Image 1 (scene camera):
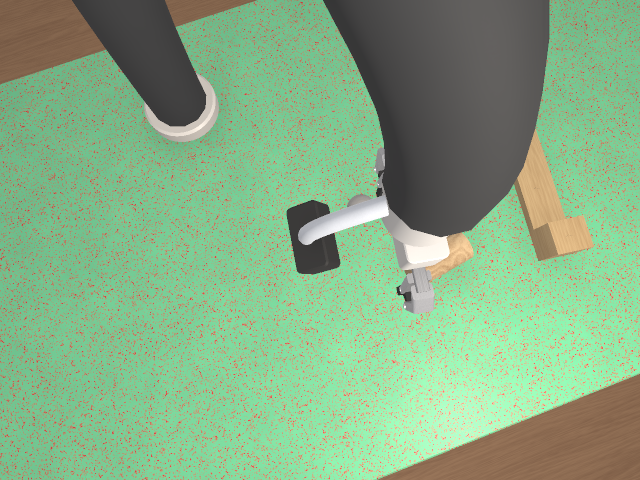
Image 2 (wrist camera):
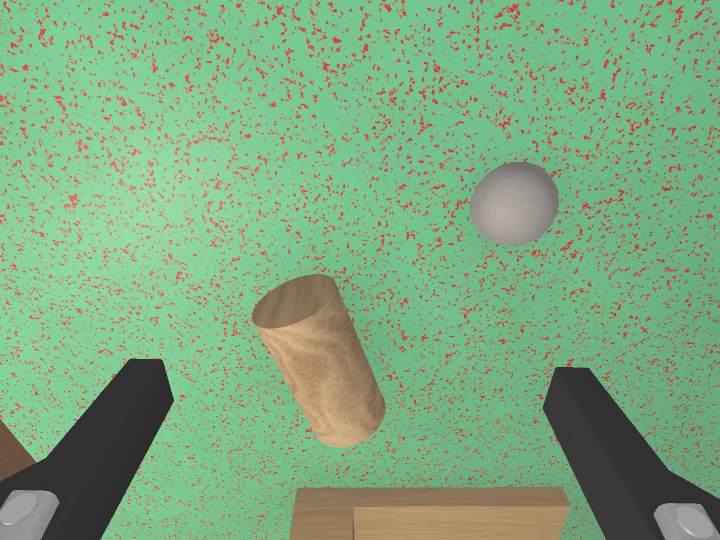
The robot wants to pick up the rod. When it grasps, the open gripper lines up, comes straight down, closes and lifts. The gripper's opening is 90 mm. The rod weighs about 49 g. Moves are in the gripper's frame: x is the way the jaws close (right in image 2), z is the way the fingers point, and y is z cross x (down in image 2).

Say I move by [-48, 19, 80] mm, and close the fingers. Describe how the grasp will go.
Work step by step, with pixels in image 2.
Open fingertips: [143, 278] and [353, 282]
Their height above the table: 14 mm
Way in: clear.
The fingers overlap it by 24 mm from their tips.
They only catch its edge, so the first finger pushes it aside.
Answer: A finger catches its edge, and pushes it aside.

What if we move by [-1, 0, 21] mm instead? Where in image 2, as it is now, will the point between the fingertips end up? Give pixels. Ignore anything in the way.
[354, 329]

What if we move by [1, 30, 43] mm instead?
[360, 361]

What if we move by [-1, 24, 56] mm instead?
[357, 324]

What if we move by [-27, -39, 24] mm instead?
[250, 190]
